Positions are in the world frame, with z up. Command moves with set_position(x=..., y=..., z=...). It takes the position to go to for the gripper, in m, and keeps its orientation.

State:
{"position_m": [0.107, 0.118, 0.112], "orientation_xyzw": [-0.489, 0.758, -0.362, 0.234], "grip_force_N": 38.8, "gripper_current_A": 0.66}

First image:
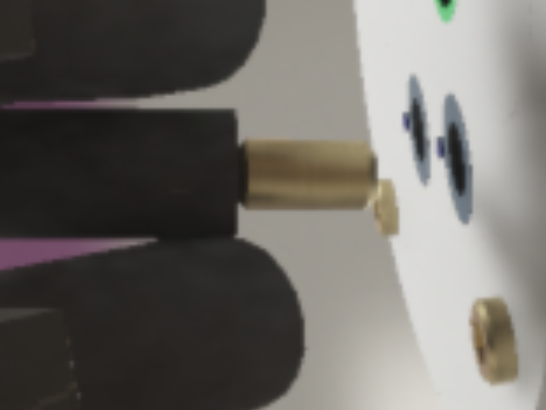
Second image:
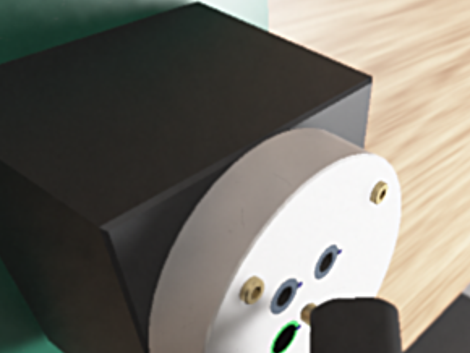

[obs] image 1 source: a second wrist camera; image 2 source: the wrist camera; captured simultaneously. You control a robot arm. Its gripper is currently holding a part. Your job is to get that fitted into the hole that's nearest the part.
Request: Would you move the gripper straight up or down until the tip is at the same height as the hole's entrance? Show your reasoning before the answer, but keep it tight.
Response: Now at [0.107, 0.118, 0.112]
Move by [0.000, 0.000, -0.007]
x: 0.107 + 0.000 = 0.107
y: 0.118 + 0.000 = 0.118
z: 0.112 - 0.007 = 0.105
So: set_position(x=0.107, y=0.118, z=0.105)
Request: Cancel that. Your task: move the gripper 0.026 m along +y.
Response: set_position(x=0.107, y=0.144, z=0.112)
